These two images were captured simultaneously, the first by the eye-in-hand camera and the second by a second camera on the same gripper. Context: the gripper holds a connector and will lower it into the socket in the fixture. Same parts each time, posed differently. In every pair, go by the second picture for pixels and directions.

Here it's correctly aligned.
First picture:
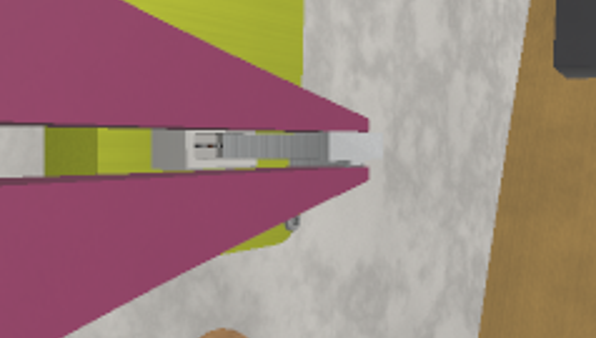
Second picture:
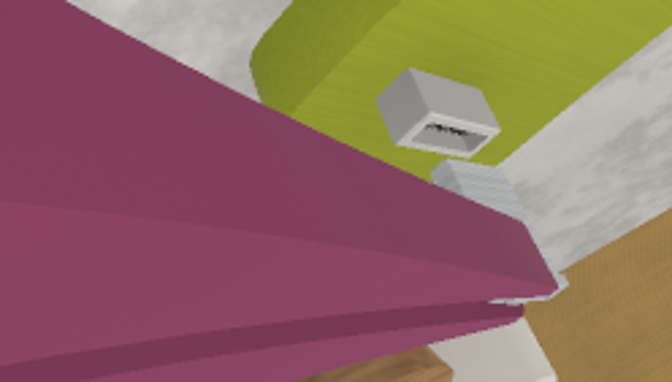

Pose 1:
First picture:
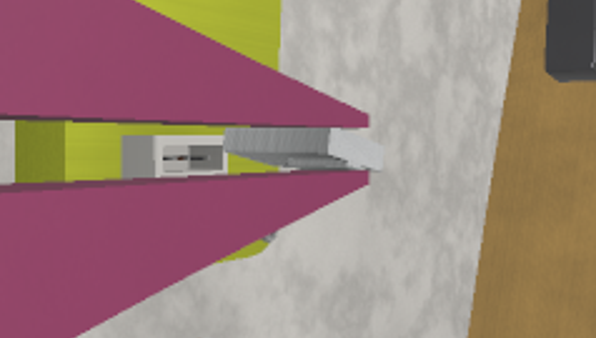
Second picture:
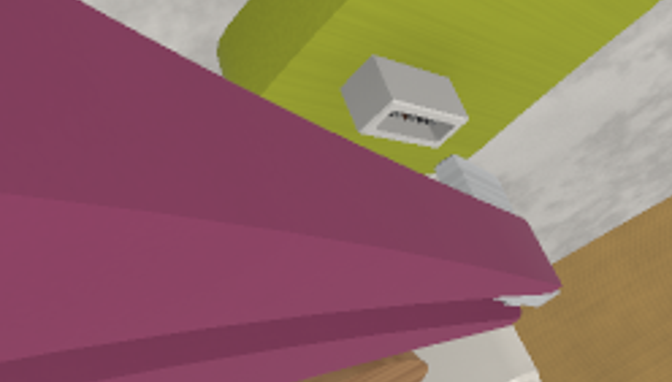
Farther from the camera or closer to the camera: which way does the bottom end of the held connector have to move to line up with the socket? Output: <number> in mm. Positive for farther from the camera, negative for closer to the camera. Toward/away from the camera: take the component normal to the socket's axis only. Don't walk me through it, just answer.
-3.7
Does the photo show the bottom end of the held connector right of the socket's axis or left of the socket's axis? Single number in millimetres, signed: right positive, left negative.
4.4
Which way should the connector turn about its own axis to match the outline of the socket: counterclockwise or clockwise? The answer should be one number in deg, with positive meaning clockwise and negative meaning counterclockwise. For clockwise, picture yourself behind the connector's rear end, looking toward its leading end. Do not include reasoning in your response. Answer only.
-11

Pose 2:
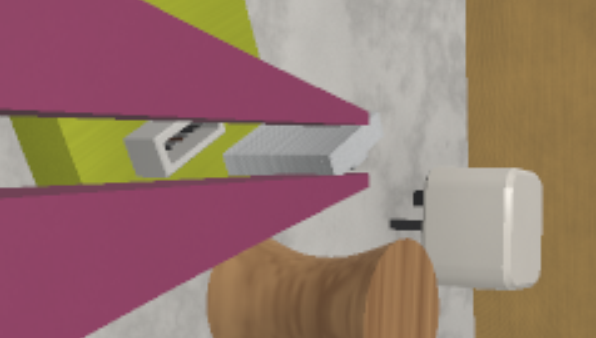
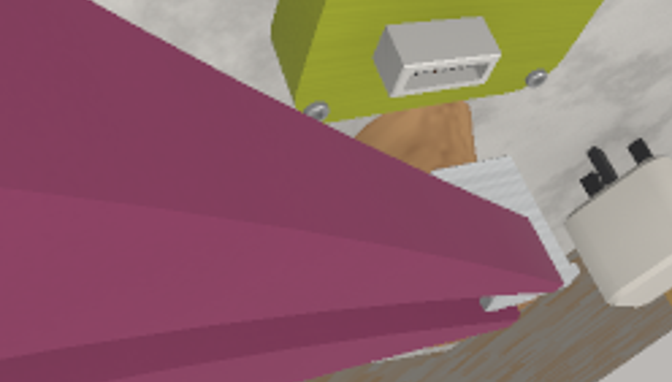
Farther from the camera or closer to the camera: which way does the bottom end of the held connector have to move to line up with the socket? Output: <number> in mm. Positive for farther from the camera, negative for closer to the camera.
3.5
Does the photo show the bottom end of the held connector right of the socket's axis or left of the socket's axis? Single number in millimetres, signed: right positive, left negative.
-4.3
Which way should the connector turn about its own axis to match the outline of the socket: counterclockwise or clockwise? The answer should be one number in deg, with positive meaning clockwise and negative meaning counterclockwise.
-1

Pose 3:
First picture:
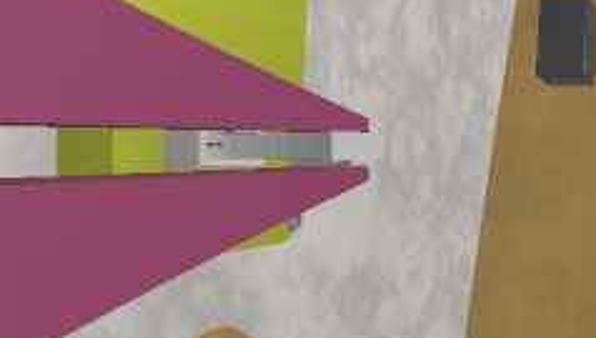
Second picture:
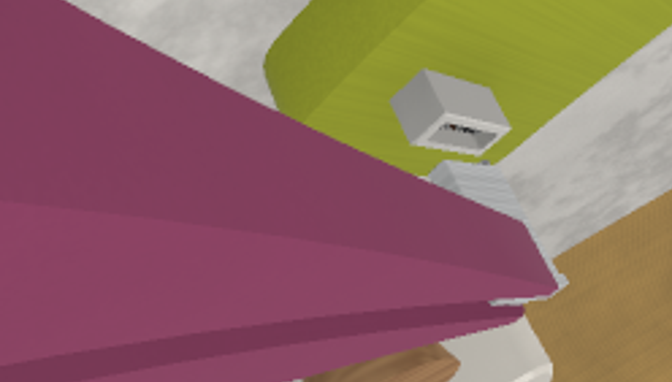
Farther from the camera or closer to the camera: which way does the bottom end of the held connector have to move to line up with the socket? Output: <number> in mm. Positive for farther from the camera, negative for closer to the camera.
4.5
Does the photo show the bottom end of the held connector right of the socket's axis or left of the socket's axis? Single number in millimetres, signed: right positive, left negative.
-2.6
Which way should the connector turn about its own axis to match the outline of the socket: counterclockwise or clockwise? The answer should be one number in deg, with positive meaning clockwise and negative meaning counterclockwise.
1
